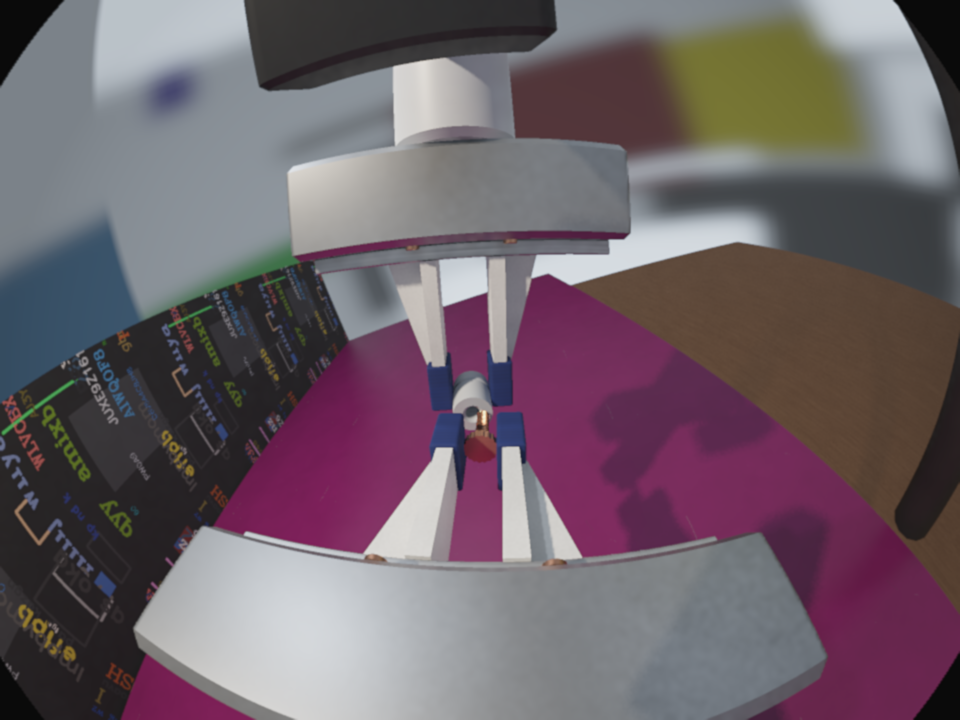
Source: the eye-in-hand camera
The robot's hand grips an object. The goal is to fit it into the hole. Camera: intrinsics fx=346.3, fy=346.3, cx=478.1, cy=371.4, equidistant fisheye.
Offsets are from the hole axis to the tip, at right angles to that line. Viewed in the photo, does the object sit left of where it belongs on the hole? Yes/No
No

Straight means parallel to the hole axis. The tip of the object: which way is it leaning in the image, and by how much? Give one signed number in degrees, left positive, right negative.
-5°

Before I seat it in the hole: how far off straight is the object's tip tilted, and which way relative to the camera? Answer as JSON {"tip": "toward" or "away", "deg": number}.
{"tip": "away", "deg": 3}
